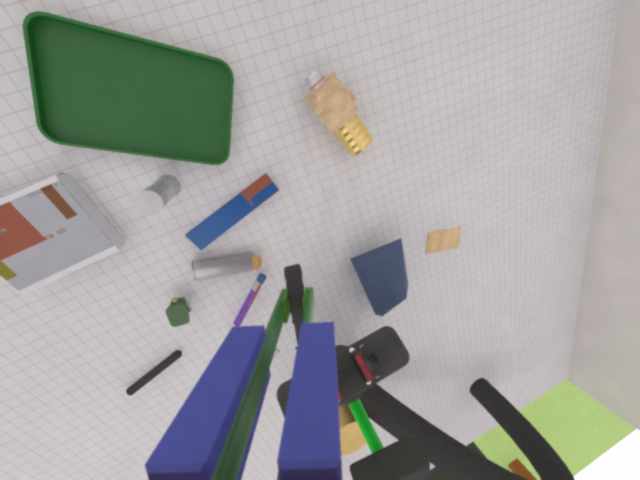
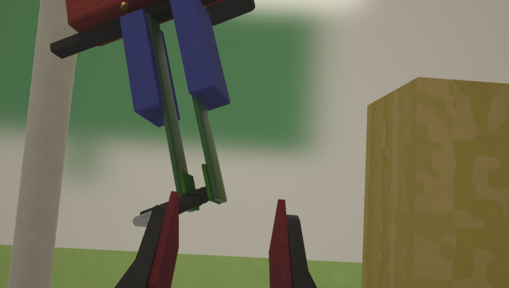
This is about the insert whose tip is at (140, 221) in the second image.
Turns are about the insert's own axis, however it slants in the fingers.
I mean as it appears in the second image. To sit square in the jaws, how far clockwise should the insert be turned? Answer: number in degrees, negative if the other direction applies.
-19

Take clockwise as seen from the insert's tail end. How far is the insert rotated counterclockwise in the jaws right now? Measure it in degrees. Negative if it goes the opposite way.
+19

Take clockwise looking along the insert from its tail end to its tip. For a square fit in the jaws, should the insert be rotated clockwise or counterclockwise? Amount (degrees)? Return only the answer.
19° clockwise
